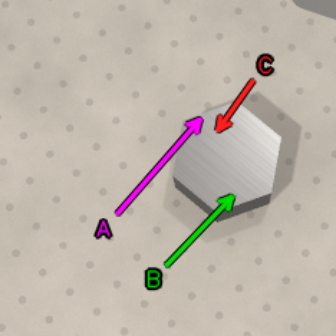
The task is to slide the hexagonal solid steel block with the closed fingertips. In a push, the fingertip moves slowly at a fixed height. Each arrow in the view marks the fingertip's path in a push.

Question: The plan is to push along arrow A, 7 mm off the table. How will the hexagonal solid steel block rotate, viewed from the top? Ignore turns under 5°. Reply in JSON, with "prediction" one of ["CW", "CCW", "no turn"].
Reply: {"prediction": "CW"}
